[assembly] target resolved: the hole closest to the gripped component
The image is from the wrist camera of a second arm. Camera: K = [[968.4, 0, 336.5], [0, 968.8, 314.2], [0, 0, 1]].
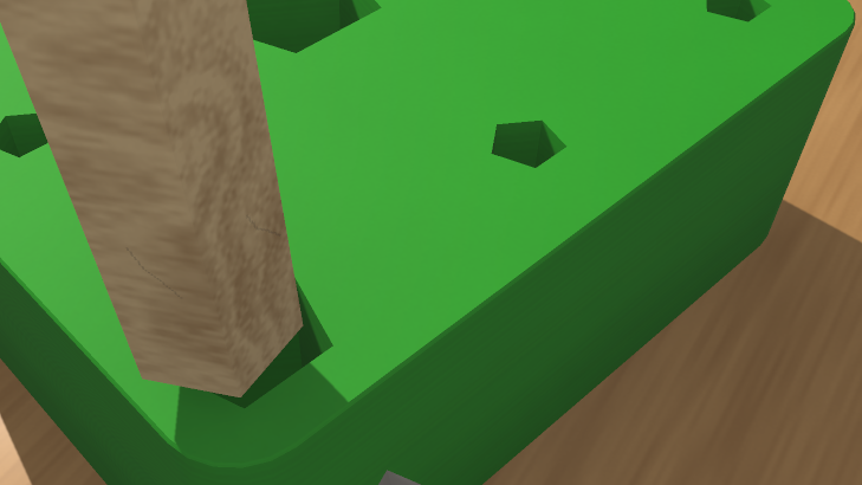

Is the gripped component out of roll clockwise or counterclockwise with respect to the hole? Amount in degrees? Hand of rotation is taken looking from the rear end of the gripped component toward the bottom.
counterclockwise, 14 degrees

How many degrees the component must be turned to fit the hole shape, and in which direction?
14° clockwise

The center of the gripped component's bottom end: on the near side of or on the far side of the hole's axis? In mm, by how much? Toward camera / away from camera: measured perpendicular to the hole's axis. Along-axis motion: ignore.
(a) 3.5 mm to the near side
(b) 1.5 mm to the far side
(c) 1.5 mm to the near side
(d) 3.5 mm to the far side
a

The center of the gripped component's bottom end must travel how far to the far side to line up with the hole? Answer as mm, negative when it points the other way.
3.5

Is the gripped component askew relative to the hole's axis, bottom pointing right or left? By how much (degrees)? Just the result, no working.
right, 3 degrees

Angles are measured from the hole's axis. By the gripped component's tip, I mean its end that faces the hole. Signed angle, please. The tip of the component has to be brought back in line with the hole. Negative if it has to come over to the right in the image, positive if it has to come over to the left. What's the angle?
3°

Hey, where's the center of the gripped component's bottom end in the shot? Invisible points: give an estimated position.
[218, 337]

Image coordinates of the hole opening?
[241, 332]

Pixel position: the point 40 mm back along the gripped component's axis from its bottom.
[143, 74]

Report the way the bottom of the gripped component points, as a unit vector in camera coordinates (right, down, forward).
[0.09, 0.65, 0.76]

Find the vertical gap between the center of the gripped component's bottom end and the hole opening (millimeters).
3.9 mm

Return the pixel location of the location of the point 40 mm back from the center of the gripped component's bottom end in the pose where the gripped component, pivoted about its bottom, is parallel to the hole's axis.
[163, 71]

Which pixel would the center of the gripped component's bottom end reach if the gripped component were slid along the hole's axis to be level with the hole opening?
[222, 356]

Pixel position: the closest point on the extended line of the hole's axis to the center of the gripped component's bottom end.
[238, 312]
